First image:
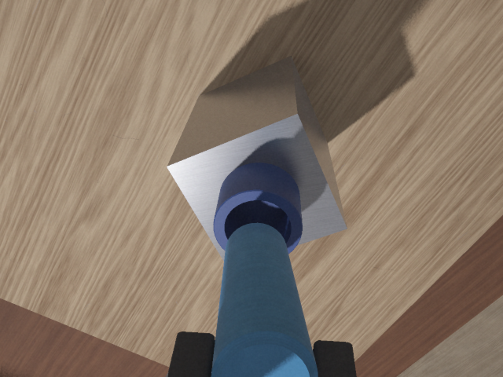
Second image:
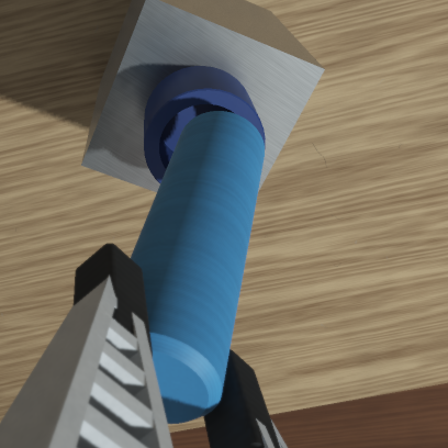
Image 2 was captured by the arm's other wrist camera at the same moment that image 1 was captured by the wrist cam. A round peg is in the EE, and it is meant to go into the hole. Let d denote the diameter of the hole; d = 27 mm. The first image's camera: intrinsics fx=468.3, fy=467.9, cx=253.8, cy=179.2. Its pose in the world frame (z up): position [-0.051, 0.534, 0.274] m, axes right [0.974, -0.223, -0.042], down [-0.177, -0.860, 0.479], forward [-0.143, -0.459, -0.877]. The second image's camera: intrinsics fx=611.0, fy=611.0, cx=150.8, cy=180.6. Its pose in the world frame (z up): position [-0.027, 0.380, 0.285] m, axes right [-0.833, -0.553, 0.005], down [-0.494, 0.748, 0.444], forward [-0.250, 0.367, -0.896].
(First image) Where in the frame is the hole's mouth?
[257, 229]
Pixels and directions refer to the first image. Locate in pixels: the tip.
[256, 250]
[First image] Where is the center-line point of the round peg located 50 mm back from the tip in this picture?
[260, 312]
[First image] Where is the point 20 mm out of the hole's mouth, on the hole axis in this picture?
[255, 260]
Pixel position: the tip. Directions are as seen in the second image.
[222, 145]
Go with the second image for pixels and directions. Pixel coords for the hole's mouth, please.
[204, 147]
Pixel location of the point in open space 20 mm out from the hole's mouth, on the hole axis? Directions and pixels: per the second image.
[210, 177]
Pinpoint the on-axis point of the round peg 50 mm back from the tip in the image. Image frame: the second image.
[187, 263]
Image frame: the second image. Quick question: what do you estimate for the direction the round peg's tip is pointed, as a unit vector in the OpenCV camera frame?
[0.24, -0.56, 0.79]
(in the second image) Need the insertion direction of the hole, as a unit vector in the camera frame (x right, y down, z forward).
[-0.01, -0.44, 0.90]
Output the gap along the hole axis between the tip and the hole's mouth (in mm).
6.9 mm
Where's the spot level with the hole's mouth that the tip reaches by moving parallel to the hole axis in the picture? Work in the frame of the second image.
[219, 136]
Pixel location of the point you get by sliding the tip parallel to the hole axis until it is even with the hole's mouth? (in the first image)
[256, 240]
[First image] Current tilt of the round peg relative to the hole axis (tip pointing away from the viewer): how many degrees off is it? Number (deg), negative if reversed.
17
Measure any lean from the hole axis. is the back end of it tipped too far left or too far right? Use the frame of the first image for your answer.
right
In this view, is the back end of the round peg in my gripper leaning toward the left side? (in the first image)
No
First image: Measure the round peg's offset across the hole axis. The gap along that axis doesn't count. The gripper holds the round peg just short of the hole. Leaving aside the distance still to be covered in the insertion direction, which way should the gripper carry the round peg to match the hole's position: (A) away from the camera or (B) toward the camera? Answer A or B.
B
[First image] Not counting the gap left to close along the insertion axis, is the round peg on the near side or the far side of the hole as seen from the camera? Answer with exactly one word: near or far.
far
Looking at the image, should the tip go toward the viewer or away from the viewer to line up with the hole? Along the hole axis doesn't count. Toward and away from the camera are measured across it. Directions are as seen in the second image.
away
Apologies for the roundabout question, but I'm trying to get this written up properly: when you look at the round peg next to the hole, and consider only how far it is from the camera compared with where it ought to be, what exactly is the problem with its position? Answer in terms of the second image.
It's too close to the camera
